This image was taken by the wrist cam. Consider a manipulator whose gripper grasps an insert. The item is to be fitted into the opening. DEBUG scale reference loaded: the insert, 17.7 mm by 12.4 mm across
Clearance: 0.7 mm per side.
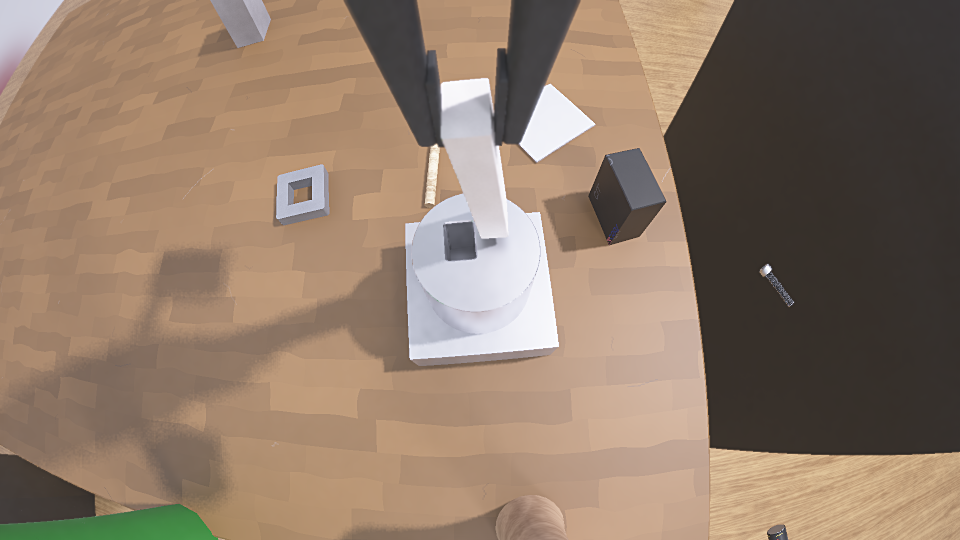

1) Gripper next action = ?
Tilt the insert's upper end 6° to the right and 8° further from the camera, pivoting on its tip. Roll it 3° anticlockwise, as seen from its upper end. Shift the insert 16.1 mm to the left and 6.0 mm nearer to the camera. Then slide it straight in.
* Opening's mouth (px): [460, 240]
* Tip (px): [493, 219]
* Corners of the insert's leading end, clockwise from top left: [479, 201], [506, 200], [508, 237], [480, 238]
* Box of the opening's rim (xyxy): [444, 220, 476, 260]
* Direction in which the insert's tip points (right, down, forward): [0.11, 0.20, 0.97]
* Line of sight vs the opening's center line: 23°
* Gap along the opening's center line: 8.0 mm
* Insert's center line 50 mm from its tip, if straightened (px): [495, 157]
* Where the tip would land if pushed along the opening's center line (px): [493, 226]
